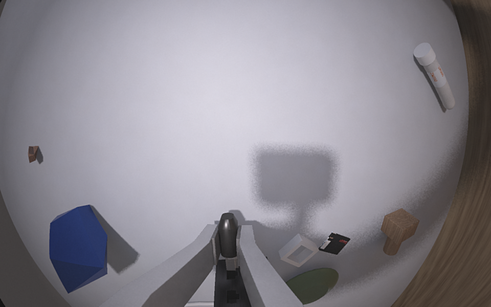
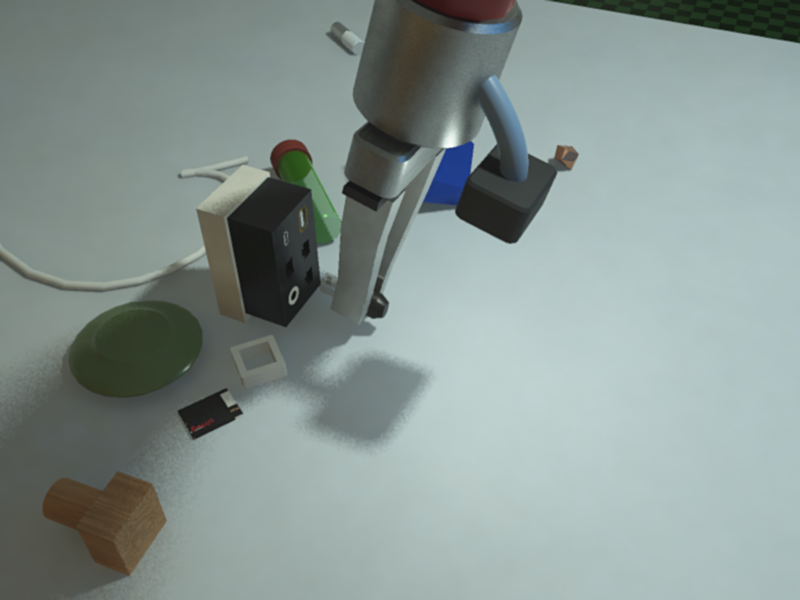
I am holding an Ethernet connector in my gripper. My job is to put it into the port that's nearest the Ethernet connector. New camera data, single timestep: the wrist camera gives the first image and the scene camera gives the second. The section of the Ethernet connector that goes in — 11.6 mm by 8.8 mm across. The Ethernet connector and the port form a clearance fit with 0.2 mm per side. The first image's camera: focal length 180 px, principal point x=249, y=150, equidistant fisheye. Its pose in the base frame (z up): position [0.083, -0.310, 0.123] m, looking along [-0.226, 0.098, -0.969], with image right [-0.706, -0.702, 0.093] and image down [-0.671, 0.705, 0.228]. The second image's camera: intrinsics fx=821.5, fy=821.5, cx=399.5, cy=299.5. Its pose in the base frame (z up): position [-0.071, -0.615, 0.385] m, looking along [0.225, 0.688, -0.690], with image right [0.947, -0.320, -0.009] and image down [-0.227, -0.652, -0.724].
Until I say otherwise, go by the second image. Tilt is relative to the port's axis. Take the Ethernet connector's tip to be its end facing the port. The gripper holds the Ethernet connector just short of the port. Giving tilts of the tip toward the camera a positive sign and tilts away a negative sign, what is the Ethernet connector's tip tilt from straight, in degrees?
+6°

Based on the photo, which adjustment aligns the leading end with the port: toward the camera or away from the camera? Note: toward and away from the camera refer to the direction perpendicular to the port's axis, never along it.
Away

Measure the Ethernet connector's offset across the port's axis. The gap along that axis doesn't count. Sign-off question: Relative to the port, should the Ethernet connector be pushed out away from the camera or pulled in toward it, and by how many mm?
Out away from the camera, 1.5 mm

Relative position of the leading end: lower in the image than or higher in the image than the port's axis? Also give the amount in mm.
Lower, 0.8 mm

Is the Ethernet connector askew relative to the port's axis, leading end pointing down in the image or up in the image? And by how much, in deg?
Up, 6°

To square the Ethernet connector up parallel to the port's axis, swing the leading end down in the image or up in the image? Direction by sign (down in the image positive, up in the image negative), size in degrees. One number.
6

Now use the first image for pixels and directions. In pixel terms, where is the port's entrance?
x=230, y=273

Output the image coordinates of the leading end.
x=231, y=265

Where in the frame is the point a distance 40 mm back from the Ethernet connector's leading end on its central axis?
x=227, y=223

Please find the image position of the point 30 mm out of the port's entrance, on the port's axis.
x=227, y=249

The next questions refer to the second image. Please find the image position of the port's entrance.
x=309, y=276

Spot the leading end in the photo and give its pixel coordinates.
x=323, y=281

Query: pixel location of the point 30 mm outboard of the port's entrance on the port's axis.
x=350, y=289

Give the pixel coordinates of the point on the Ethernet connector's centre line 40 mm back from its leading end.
x=378, y=306

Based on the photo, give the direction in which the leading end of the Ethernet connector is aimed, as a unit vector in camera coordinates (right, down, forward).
[-0.89, -0.40, 0.21]

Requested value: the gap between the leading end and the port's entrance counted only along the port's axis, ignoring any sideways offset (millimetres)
11.4 mm

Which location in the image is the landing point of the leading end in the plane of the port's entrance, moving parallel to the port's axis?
x=308, y=276

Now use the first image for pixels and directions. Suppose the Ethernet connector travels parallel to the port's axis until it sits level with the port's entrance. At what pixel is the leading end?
x=232, y=274
